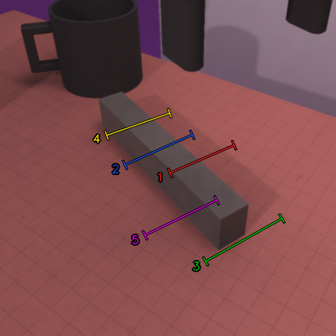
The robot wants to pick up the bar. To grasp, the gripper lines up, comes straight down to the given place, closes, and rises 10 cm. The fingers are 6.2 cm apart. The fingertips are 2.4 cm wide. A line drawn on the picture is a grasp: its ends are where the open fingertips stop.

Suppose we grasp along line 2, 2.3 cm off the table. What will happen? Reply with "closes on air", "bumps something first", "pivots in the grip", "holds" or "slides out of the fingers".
holds
